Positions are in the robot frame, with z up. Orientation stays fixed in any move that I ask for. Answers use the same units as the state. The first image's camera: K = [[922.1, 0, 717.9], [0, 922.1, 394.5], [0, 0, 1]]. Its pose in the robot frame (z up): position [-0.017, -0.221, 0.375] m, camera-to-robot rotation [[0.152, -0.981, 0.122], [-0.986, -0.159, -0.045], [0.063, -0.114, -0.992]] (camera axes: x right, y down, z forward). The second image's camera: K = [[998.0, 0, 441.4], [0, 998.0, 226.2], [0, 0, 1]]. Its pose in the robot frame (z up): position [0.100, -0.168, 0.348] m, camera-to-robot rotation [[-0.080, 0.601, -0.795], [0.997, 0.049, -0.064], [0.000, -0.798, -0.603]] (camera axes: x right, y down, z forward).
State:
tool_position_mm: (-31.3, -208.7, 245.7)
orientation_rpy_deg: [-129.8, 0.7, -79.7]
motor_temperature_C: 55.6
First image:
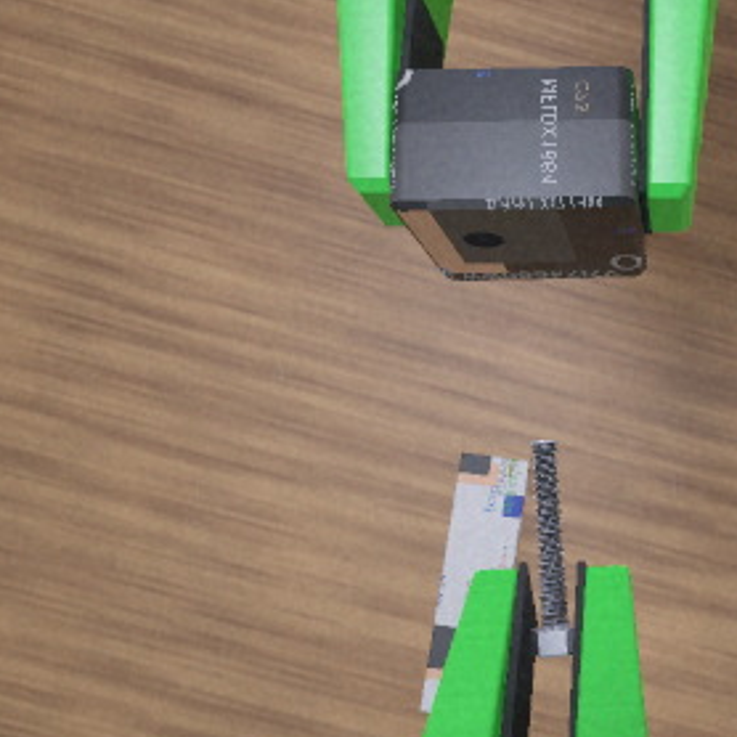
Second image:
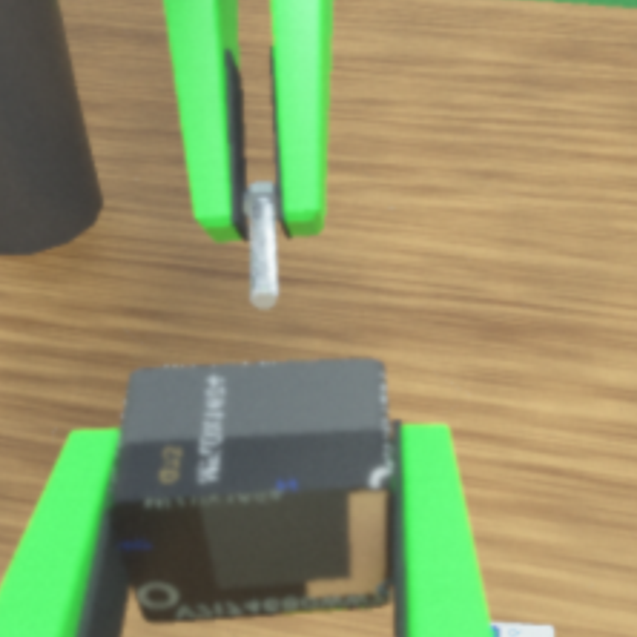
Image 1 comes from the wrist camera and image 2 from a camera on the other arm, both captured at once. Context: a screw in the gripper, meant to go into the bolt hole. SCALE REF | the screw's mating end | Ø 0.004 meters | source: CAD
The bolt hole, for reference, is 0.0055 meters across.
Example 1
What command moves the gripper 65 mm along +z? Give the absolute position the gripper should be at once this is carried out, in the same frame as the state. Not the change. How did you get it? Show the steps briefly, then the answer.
Now at (-31.3, -208.7, 245.7)
Move by (0.0, 0.0, 65.0)
x: -31.3 + 0.0 = -31.3
y: -208.7 + 0.0 = -208.7
z: 245.7 + 65.0 = 310.7
Answer: (-31.3, -208.7, 310.7)
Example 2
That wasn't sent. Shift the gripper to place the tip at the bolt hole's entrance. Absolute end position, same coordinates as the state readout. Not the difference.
(-6.1, -196.6, 249.9)
